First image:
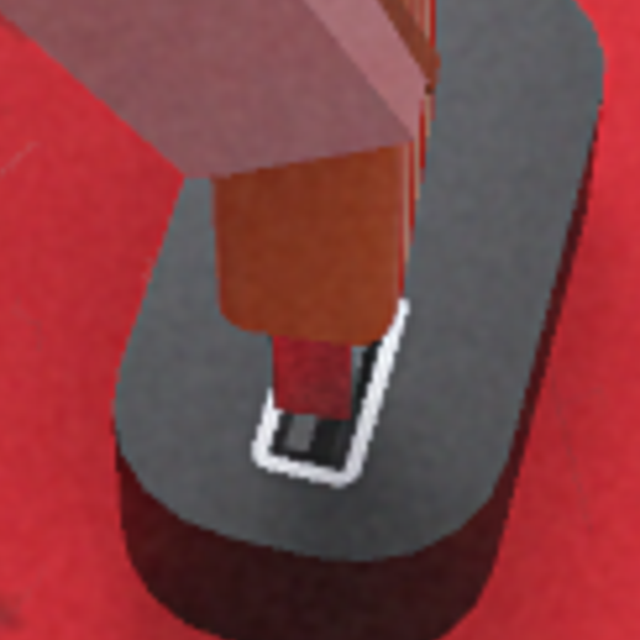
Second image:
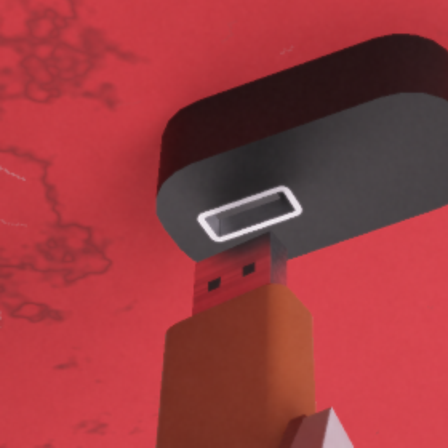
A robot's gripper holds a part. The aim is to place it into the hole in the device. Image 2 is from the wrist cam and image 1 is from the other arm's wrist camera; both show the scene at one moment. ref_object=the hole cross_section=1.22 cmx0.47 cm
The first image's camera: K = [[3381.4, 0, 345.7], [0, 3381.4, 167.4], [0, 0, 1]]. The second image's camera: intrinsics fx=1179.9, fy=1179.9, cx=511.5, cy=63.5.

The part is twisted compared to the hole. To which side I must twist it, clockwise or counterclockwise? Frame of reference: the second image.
Clockwise
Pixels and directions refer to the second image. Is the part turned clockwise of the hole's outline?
No.
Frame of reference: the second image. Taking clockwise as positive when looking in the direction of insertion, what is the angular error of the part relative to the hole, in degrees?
-6°
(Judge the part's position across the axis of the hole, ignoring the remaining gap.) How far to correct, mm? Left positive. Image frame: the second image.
-1 mm
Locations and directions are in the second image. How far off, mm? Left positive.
1 mm
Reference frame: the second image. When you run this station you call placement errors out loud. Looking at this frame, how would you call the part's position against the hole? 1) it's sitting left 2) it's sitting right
1
